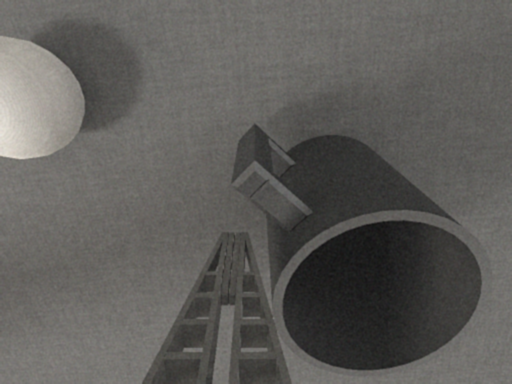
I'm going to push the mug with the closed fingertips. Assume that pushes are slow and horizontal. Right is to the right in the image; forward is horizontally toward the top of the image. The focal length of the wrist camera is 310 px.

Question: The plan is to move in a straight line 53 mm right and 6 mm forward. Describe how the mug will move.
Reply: It slides, and turns clockwise by about 30° (seen from above).
